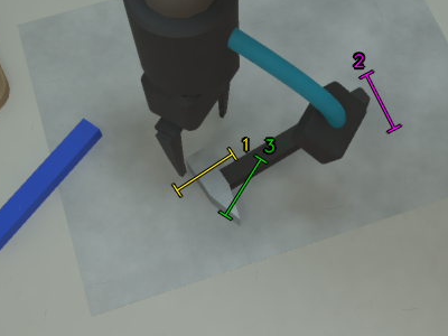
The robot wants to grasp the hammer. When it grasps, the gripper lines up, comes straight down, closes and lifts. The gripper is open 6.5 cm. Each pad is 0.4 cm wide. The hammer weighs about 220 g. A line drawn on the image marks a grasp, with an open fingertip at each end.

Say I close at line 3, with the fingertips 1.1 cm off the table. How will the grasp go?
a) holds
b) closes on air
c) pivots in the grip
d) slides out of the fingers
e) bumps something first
e
